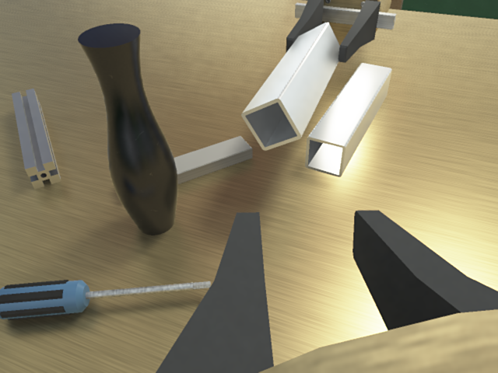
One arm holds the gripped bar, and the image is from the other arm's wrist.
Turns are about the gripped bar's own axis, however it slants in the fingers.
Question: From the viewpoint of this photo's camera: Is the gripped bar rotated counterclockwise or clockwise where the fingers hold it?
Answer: counterclockwise
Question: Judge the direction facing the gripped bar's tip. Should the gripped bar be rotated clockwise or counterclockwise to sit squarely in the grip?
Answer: clockwise
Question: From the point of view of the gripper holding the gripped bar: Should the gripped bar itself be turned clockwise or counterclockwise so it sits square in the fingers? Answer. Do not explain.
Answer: counterclockwise
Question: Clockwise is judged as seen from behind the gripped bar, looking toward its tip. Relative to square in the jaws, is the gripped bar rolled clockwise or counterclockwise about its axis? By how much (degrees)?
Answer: clockwise, 32 degrees
